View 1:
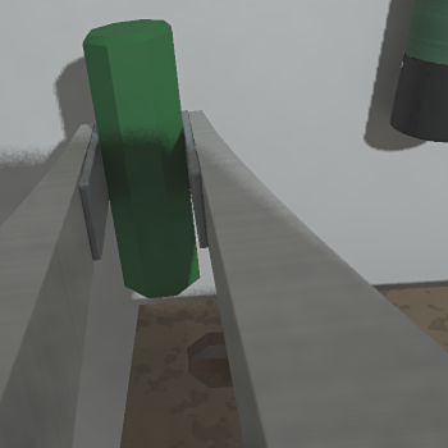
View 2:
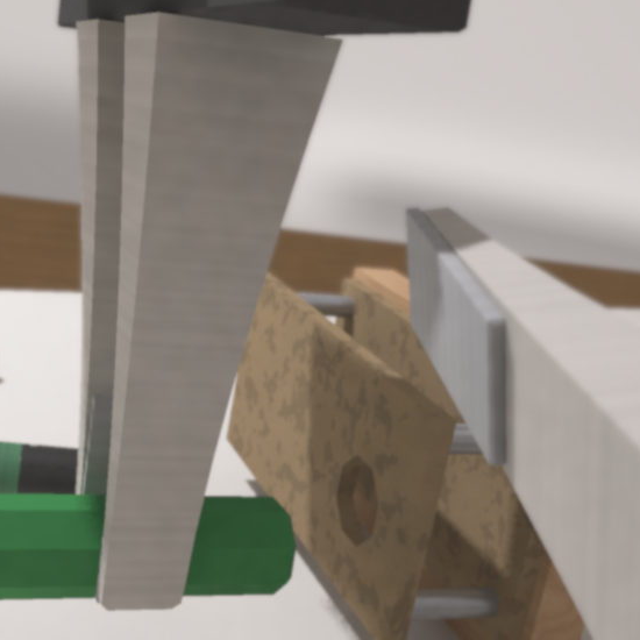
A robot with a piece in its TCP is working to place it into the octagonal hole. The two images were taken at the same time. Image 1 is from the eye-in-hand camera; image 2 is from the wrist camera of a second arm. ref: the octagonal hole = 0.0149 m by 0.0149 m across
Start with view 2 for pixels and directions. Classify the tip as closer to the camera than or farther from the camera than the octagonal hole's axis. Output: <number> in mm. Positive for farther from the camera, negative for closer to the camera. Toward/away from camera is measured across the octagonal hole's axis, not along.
-7.6
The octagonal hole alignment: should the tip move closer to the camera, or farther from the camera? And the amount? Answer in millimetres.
7.6 mm farther
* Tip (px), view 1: (162,277)
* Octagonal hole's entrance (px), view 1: (223,357)
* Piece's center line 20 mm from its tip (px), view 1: (149,186)
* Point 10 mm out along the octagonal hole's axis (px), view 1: (219,317)
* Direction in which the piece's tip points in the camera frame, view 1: [0.13, 0.92, 0.37]
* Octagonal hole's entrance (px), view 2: (356,500)
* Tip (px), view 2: (279,545)
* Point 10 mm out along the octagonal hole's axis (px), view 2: (304,499)
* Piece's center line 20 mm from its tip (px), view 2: (162,545)
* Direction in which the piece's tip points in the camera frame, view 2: [0.96, 0.07, 0.28]
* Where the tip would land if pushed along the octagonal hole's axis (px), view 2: (379,544)
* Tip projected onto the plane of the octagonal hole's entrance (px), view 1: (172,350)
